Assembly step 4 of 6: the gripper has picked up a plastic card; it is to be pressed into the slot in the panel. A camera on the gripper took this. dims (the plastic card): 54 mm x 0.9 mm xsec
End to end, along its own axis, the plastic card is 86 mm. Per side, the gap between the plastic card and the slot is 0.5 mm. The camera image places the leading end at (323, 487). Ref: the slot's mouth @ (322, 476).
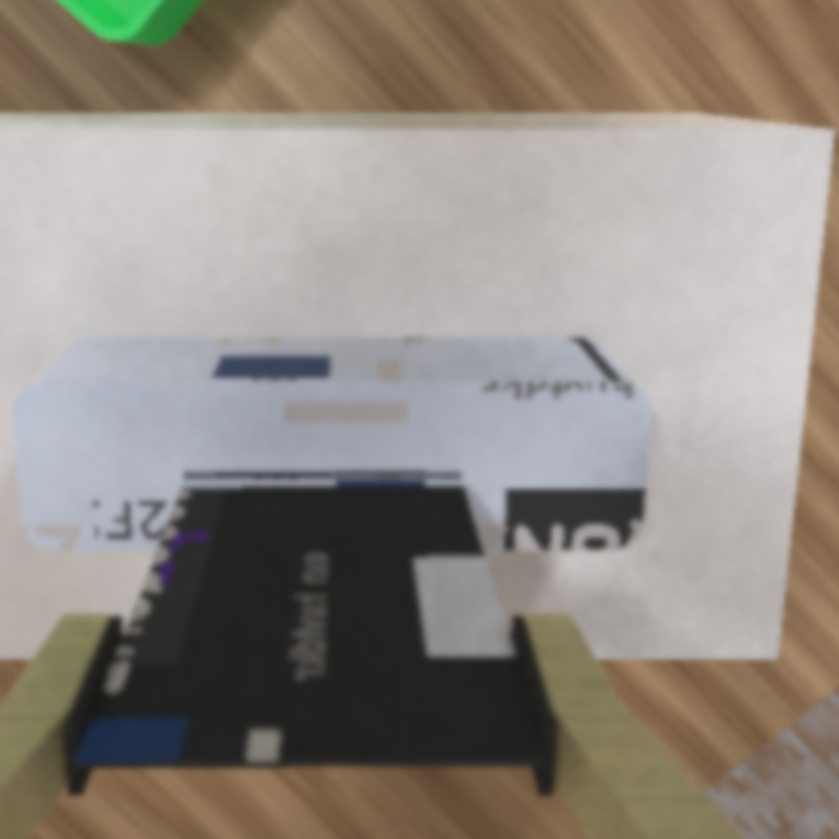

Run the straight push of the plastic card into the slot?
Yes. It's lined up and straight, so guide it straight in.
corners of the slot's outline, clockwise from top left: (185, 471), (460, 471), (460, 480), (185, 480)
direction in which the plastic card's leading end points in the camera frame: [-0.01, -0.25, 0.97]
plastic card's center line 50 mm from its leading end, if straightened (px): (314, 613)
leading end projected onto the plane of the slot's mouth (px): (324, 474)
